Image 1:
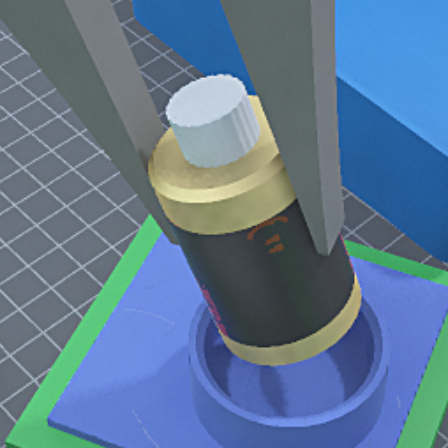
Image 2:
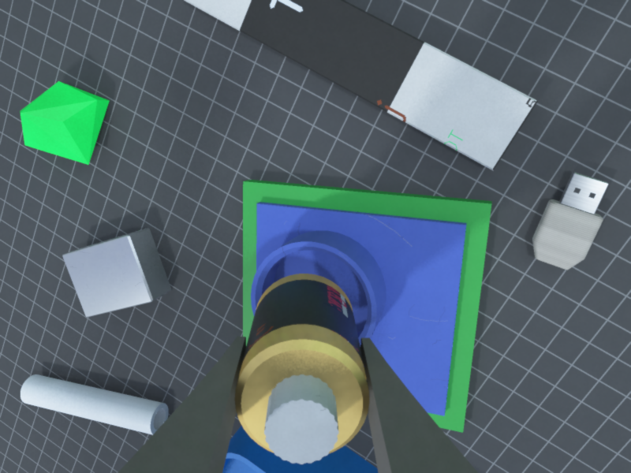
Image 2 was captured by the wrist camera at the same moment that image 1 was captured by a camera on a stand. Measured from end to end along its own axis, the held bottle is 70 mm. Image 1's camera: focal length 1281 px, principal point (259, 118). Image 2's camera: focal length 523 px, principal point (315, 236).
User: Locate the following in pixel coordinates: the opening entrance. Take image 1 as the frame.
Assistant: (289, 339)
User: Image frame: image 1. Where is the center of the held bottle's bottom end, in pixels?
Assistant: (292, 314)
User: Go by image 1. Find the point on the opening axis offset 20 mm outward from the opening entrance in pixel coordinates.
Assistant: (290, 290)
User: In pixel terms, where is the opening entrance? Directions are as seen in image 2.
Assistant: (311, 305)
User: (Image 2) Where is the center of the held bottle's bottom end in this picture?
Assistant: (304, 318)
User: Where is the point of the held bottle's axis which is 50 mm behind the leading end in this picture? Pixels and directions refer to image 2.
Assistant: (302, 389)
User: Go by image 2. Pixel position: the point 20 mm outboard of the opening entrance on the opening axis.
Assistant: (293, 325)
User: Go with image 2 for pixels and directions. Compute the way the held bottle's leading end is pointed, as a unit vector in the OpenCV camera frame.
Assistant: [-0.01, -0.26, 0.97]
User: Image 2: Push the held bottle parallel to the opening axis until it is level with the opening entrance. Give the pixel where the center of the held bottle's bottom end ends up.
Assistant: (311, 310)
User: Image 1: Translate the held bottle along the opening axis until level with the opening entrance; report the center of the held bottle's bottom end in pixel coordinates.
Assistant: (291, 334)
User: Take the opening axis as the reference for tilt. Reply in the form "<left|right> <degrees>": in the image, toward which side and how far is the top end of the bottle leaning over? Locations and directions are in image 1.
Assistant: left 17
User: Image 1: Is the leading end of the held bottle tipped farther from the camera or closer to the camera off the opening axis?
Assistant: closer
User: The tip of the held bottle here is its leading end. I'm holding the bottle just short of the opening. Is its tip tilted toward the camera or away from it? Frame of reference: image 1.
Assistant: Toward the camera.
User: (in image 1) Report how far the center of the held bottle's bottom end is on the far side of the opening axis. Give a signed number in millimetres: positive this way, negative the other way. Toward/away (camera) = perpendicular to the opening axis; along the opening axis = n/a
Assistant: 2
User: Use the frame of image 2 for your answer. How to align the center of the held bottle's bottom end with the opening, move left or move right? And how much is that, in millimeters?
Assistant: 0 mm
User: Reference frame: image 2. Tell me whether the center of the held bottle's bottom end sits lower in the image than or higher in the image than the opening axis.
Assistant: lower
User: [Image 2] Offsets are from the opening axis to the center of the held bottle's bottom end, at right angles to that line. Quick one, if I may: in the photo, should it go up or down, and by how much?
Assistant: Up, 2 mm
